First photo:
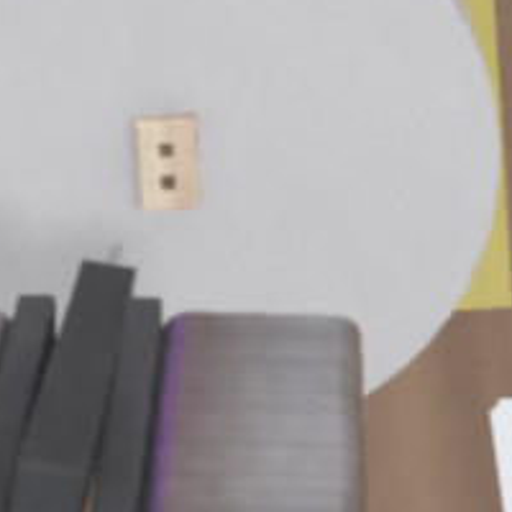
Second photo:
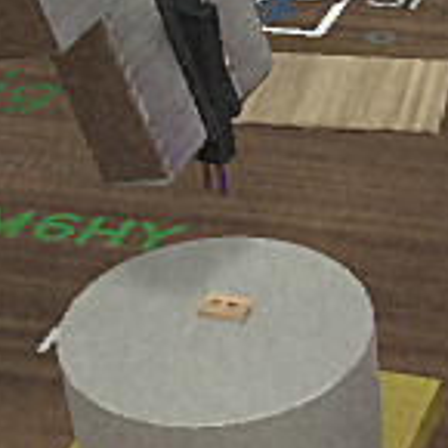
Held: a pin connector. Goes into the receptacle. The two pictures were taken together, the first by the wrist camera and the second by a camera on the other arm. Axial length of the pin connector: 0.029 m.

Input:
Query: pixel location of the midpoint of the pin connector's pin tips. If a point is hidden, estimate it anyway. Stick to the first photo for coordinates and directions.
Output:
(113, 268)
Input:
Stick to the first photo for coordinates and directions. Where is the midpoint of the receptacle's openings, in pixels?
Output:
(166, 167)
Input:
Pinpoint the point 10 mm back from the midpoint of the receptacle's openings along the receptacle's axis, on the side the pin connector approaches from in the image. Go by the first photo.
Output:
(153, 220)
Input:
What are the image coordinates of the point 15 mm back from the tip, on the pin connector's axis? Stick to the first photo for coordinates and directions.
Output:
(81, 382)
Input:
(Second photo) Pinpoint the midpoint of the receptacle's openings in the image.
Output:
(225, 302)
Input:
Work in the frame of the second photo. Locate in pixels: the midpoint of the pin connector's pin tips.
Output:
(216, 191)
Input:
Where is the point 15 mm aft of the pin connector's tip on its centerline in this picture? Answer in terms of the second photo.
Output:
(203, 97)
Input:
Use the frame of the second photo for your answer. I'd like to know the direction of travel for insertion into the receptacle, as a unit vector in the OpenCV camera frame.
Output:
[0.01, 0.75, 0.66]
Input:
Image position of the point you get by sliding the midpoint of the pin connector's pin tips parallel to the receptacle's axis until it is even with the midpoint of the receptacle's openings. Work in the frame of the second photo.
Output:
(230, 295)
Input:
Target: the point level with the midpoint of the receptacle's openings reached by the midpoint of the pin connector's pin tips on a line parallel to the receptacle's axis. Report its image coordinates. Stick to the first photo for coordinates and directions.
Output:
(142, 166)
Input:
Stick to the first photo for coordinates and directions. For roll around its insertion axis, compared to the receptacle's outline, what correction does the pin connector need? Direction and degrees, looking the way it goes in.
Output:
Counterclockwise 13°
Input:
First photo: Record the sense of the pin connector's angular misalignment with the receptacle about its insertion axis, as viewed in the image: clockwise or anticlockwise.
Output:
clockwise
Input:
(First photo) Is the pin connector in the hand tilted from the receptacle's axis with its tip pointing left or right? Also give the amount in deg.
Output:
0 degrees
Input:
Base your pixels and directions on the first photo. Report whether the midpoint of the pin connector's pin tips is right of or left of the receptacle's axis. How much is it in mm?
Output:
1.8 mm left
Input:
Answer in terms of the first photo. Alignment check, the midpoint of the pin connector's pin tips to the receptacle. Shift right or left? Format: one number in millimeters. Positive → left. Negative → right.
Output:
-1.8
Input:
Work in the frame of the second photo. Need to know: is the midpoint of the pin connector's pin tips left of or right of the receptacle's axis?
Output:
right
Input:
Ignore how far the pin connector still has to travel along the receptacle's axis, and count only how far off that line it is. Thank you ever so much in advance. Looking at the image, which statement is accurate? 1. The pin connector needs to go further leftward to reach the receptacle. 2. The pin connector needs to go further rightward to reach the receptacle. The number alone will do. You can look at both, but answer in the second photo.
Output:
1
